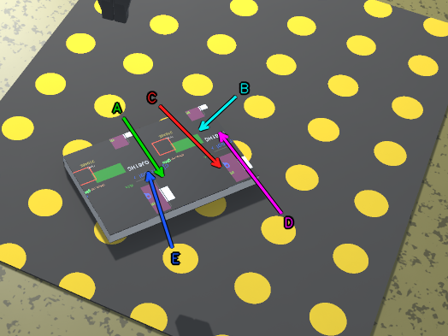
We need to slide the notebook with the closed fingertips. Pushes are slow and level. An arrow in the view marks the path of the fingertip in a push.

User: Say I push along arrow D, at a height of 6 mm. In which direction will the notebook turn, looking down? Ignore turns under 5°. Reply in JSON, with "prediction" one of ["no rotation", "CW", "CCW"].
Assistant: {"prediction": "CCW"}
